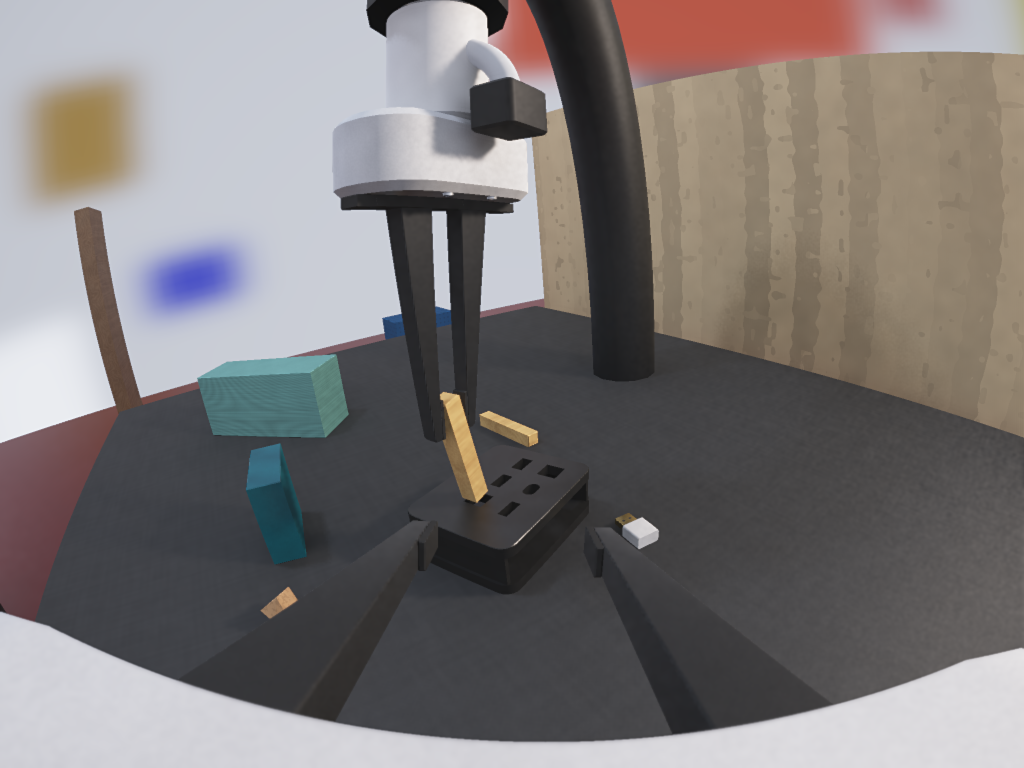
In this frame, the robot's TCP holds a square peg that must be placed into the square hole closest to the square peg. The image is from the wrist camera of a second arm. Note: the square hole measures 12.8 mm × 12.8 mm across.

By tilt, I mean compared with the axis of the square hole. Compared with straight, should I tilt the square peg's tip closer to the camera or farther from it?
Closer to the camera.
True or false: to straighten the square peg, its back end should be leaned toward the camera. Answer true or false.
false
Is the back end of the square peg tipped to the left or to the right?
left
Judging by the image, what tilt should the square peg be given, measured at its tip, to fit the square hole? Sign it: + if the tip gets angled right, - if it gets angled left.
-8°
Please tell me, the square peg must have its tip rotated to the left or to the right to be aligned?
To the left.
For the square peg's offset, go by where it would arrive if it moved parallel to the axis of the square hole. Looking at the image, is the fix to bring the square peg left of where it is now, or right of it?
The fix is to bring it right.
